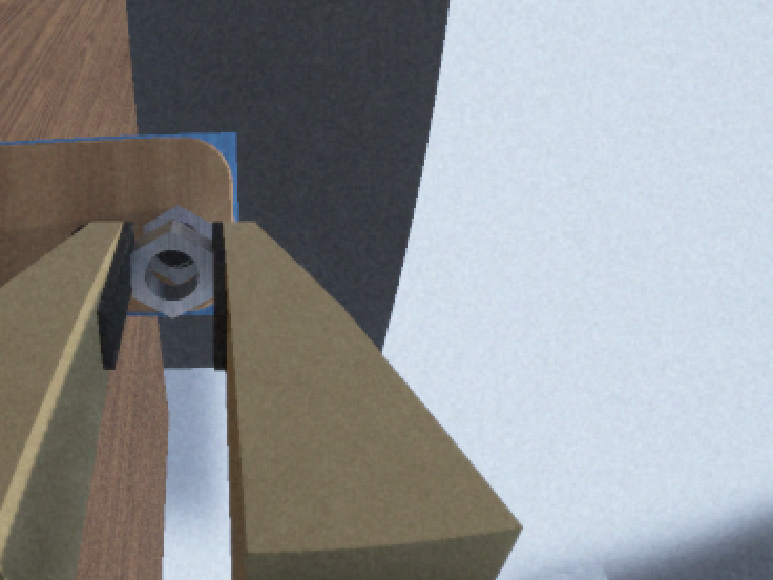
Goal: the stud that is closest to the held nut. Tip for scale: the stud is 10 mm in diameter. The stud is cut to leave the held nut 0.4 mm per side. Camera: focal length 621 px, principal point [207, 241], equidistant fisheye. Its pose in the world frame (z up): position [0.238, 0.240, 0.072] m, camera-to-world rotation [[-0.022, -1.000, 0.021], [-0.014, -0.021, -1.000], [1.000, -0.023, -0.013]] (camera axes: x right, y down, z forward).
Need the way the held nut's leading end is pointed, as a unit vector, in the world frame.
[0.33, -0.94, -0.01]

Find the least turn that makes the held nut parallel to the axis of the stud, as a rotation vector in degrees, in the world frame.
[0, 0, -19]

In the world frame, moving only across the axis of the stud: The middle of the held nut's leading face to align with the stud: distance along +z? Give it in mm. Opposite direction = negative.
0

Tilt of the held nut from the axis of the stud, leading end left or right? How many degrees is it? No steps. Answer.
1° left

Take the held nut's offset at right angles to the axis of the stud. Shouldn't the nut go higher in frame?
Yes

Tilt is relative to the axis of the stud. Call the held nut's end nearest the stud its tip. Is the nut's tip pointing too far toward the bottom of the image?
No

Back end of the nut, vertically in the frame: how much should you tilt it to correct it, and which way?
19°, up

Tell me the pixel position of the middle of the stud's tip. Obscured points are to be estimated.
[174, 244]

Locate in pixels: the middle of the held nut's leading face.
[174, 260]

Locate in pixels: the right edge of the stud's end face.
[197, 244]

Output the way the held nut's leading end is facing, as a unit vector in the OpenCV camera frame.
[0.00, -0.31, 0.95]

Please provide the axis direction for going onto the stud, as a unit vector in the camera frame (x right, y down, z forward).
[0.01, 0.02, 1.00]

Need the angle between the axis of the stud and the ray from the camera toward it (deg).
4

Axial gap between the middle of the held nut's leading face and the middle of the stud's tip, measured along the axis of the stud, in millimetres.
Unclear when looking along the axis: roughly 0 to 8 mm. A side view would settle it.

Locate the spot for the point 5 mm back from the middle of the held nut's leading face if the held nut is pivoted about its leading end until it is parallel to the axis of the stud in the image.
[172, 261]

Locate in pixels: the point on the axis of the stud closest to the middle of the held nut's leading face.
[173, 243]

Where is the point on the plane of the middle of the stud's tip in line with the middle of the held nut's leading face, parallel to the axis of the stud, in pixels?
[175, 260]
